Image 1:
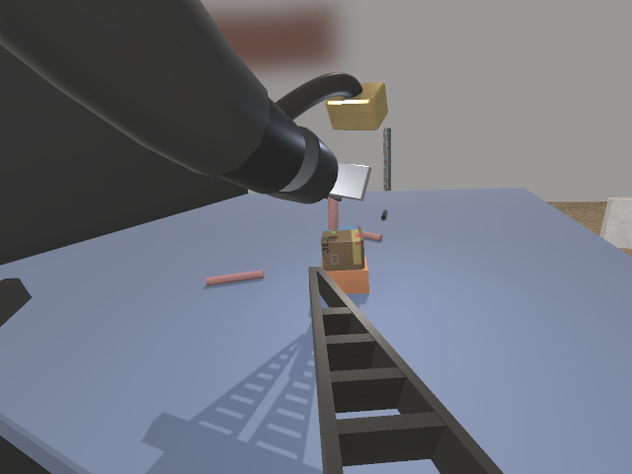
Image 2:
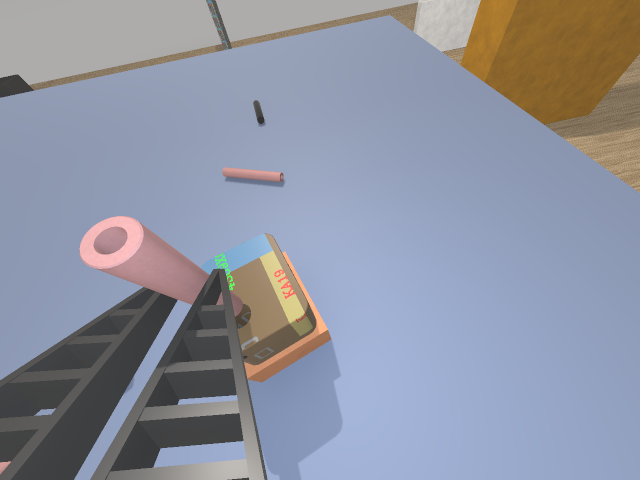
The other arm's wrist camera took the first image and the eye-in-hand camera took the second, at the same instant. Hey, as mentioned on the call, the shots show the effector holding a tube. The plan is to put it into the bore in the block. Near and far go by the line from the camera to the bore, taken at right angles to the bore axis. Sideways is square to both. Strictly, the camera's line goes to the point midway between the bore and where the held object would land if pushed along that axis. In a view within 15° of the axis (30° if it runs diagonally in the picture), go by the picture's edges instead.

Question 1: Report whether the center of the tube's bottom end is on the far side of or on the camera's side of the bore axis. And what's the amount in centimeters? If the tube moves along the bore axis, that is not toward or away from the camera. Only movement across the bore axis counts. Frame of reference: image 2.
Far side, 0.1 cm
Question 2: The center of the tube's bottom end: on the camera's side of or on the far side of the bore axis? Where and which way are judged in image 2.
Far side
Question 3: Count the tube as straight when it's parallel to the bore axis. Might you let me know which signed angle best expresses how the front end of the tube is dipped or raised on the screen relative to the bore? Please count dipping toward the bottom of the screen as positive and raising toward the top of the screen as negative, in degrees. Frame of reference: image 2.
-3°
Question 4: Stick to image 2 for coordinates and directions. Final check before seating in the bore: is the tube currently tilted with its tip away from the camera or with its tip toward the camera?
It is tilted with its tip 13° away from the camera.
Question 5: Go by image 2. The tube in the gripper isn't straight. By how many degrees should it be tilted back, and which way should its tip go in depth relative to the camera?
13°, tip toward the camera
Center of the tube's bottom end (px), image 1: (333, 228)
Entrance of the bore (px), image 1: (333, 237)
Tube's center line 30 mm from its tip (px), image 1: (333, 203)
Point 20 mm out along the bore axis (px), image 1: (331, 219)
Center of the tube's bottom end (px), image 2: (231, 306)
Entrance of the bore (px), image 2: (238, 315)
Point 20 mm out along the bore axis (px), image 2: (219, 301)
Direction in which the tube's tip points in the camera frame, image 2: [-0.05, 0.42, 0.91]
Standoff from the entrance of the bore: 0.9 cm
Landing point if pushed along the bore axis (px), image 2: (239, 312)
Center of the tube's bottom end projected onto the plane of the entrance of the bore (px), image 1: (333, 237)
